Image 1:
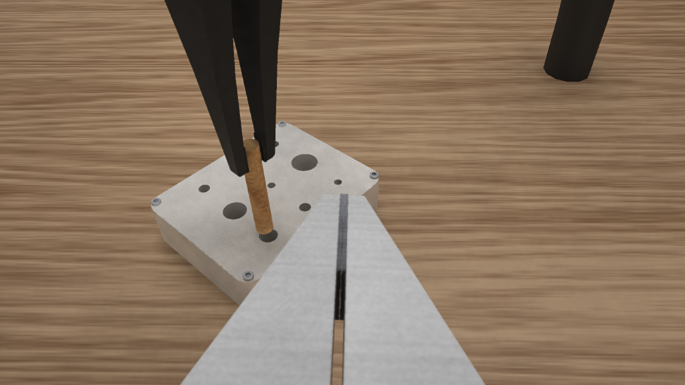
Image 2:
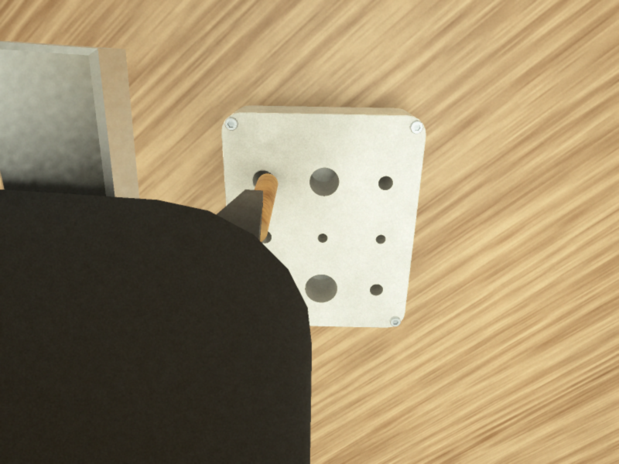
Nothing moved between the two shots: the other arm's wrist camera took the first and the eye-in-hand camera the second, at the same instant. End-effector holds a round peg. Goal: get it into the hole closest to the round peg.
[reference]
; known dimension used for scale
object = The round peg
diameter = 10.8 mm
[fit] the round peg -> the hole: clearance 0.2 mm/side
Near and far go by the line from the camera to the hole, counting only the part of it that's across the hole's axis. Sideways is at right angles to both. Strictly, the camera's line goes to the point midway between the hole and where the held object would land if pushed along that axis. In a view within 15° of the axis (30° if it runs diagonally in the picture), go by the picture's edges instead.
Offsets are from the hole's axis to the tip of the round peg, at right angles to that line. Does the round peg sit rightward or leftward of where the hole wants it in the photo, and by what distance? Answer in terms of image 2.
Rightward, 2.7 mm
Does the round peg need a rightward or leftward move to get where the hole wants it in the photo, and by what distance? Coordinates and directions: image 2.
Leftward, 2.7 mm
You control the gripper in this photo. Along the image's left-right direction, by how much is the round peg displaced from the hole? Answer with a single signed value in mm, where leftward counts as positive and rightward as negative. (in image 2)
-2.7 mm
